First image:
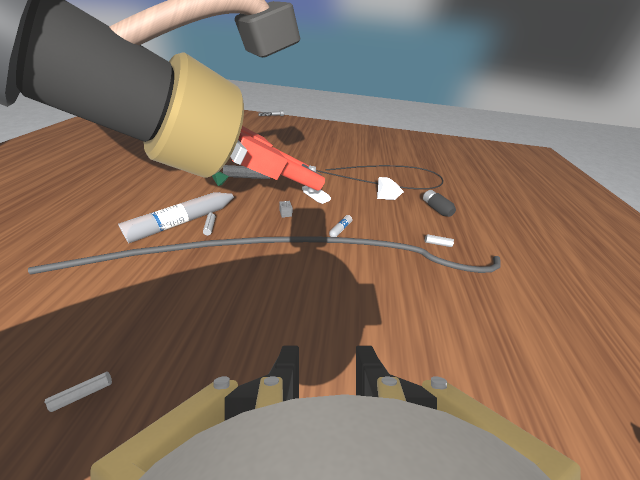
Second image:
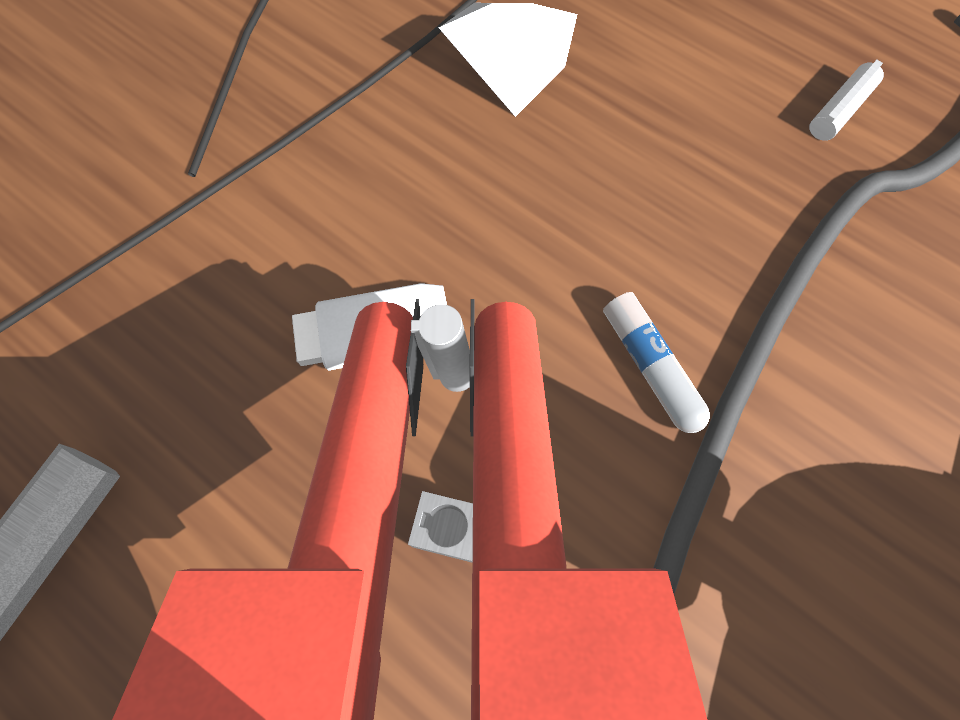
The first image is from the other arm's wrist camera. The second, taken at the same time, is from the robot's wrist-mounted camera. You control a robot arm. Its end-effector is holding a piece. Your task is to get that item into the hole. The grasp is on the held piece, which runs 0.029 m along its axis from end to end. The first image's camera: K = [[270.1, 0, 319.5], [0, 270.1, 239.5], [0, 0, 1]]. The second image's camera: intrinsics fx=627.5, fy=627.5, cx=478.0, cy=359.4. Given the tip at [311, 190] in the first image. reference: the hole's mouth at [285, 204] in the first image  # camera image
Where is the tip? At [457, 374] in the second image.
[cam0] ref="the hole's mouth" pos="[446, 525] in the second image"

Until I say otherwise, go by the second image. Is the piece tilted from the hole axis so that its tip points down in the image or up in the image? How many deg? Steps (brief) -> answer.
Tip at [457, 374]
20 mm back along its center line: [446, 342]
If it were straight, that would be at [454, 343]
The difference has a component of 1.8 px up in the image
At about 4.56 px/mm, that's 1.8 / 4.56 = 0.4 mm
Its tail end leans asin(0.4 / 20) = 1° that way, so its tip points down in the image
=> down, 1°
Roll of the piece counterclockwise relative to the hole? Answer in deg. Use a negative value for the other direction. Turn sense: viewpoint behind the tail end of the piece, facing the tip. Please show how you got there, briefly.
Across its tip, its midline runs from [436, 375] to [478, 374]
Matched to the hole, that would run from [437, 370] to [478, 378]
So it's rolled about 14° counterclockwise
=> +14
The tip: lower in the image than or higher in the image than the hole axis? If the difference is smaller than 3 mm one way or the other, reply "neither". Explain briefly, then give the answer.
Tip at [457, 374], hole at [446, 525]
Gap along the axis ≈ 13.3 mm
Pushed straight in, it lands at [459, 391]
Its miss has a component of 134.2 px up in the image
Scale that way ≈ 4.05 px/mm
Offset = 134.2 / 4.05 = 33.1 mm
=> higher
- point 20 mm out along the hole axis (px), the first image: [285, 189]
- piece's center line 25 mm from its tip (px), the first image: [312, 170]
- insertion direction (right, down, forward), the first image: [-0.08, 0.76, 0.65]
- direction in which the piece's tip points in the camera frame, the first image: [-0.05, 0.81, 0.58]
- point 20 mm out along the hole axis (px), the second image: [442, 516]
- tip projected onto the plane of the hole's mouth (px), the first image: [310, 199]
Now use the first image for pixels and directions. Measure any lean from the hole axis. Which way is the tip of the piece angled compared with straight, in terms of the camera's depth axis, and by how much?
Toward the camera, 5°
